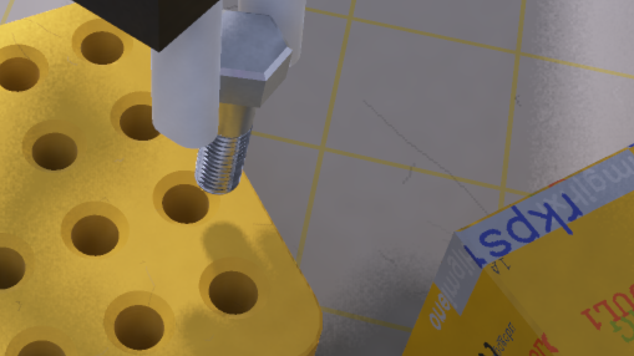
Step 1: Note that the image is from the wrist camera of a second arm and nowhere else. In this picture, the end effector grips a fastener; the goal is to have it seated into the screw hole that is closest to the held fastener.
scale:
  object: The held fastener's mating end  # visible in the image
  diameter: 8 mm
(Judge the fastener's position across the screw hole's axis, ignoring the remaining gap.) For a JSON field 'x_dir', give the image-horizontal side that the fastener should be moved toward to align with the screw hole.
left
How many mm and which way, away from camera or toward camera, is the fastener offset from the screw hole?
3.0 mm toward the camera.
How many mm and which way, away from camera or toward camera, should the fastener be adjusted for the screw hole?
3.0 mm away from the camera.
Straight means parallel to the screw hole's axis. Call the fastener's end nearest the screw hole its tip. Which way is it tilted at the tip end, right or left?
left
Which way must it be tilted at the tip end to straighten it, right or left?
right
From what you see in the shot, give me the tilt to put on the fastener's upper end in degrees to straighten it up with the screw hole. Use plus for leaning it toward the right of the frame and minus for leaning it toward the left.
-2°
